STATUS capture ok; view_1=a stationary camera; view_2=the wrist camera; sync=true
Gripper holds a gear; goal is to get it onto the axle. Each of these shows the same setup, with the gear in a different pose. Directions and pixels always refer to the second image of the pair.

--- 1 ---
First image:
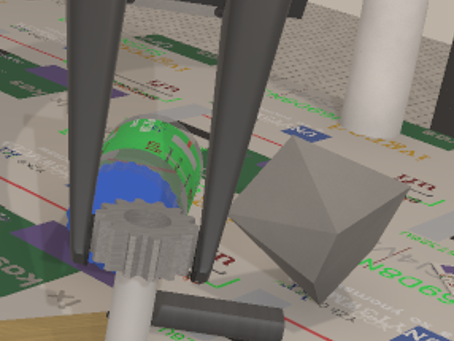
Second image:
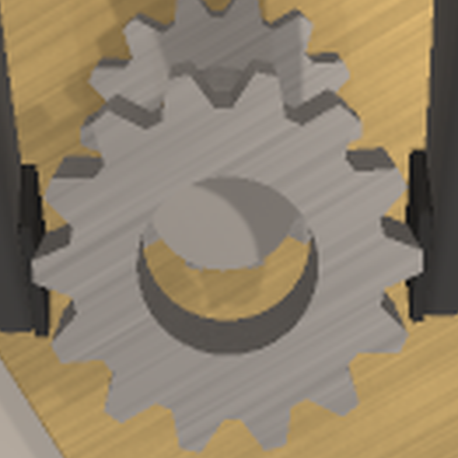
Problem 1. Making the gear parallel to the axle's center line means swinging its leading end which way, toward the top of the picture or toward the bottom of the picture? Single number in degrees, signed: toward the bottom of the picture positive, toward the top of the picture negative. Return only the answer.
0
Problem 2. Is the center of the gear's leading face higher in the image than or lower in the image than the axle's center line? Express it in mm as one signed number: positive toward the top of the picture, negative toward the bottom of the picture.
-3.5
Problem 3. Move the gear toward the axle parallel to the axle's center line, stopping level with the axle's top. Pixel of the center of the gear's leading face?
[226, 234]

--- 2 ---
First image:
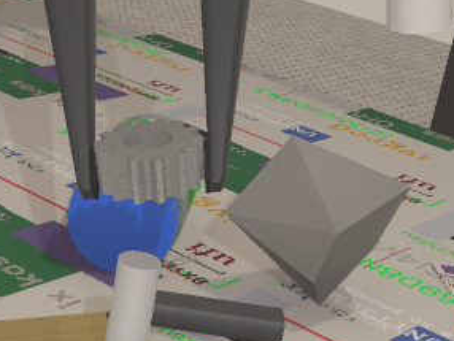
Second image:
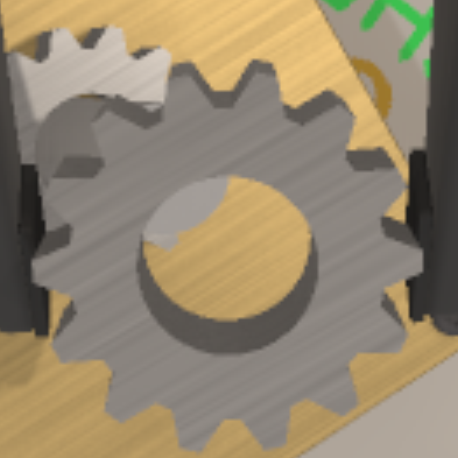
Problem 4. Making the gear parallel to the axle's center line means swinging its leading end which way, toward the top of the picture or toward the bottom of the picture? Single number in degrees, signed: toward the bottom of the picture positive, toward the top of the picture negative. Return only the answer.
5
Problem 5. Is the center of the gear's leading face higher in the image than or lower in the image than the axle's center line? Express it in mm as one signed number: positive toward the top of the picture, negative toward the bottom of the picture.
-4.9
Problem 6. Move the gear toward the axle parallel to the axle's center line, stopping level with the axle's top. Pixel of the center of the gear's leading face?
[163, 216]

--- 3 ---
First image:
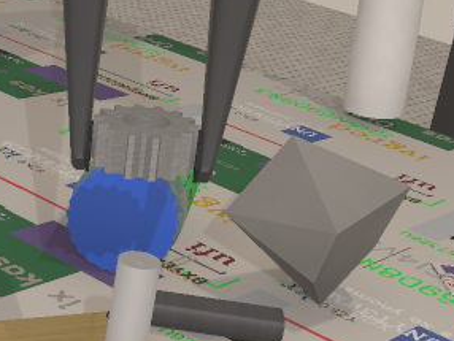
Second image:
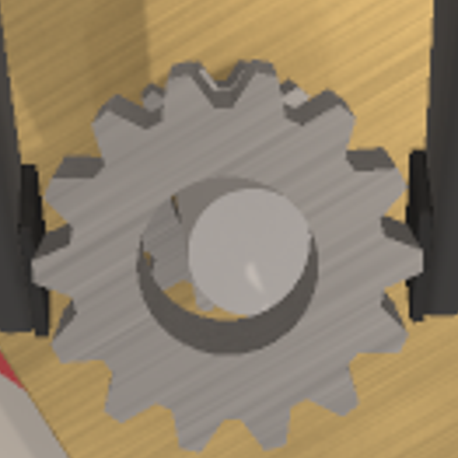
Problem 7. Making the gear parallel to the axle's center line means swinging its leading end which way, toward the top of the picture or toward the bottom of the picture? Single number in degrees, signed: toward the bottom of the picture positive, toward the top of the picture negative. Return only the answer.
1
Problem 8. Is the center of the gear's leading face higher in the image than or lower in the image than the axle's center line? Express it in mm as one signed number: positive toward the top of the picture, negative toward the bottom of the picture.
6.5
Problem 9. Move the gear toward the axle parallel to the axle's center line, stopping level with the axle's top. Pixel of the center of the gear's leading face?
[211, 191]
